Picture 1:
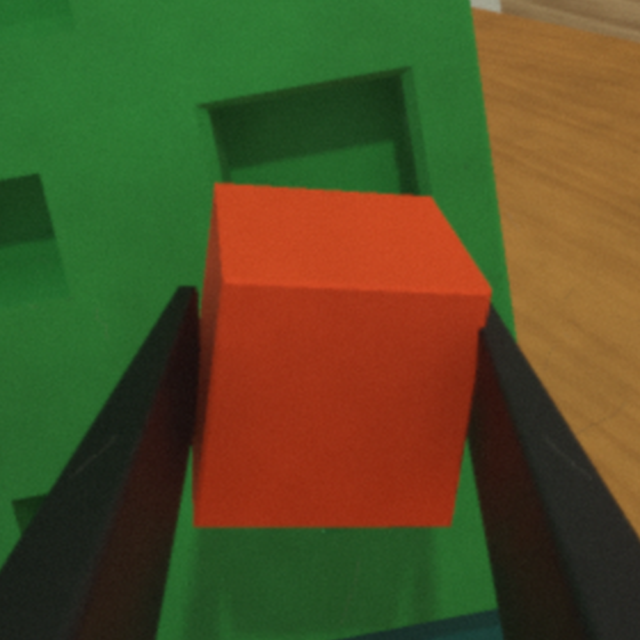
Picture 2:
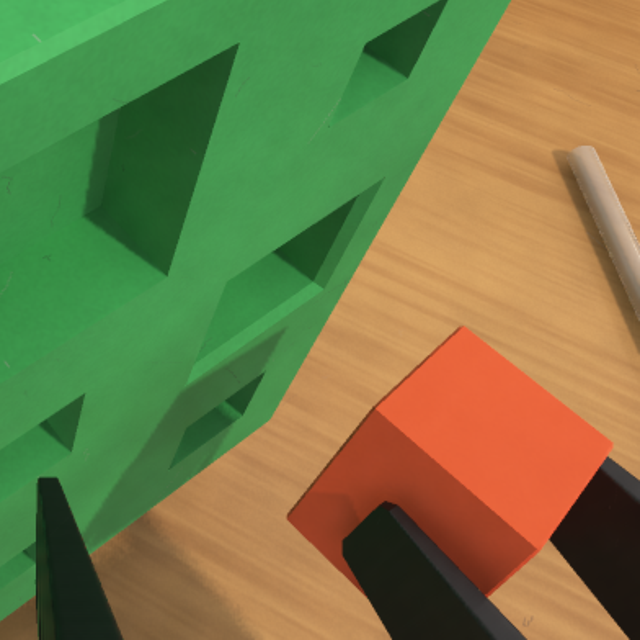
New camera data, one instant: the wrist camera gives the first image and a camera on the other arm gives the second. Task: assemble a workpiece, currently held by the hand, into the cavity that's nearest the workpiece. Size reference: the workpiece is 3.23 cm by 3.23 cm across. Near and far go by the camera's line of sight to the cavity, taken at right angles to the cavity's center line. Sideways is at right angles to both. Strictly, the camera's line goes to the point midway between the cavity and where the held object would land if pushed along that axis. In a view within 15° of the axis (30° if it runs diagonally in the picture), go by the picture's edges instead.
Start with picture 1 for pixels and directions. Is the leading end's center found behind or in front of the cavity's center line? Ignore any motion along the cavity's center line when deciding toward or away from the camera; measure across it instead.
behind
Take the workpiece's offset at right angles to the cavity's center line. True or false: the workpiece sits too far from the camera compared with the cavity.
True
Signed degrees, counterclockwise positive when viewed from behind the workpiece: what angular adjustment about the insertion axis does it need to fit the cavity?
+17
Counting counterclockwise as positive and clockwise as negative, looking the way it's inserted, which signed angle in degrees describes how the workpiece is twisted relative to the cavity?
-17°
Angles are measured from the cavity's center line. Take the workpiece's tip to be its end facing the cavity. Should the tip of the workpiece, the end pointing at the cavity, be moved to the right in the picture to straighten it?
Yes
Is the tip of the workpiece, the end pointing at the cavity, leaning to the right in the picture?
No
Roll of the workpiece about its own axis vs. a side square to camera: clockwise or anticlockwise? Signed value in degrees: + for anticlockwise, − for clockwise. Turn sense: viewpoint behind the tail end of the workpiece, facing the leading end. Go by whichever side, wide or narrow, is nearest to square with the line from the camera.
-21
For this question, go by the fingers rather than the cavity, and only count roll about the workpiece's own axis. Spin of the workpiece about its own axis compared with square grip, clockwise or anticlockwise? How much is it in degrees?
clockwise, 8°
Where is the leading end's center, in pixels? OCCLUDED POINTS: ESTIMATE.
[310, 290]
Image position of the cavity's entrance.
[321, 186]
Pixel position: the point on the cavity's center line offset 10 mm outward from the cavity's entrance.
[324, 211]
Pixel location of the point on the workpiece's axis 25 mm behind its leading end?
[338, 391]
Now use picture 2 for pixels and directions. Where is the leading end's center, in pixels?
[373, 420]
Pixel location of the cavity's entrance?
[281, 285]
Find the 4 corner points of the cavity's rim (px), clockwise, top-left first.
[233, 282], [374, 188], [320, 288], [194, 376]
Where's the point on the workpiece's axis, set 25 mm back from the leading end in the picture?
[499, 531]
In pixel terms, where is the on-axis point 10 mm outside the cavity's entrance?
[320, 325]
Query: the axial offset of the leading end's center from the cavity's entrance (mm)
27 mm
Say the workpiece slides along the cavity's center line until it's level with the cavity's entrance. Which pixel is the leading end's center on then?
[262, 306]
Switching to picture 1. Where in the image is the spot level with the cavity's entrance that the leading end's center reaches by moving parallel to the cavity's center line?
[304, 209]
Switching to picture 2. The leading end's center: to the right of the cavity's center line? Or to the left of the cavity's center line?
left
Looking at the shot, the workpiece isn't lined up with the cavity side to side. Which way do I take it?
Right
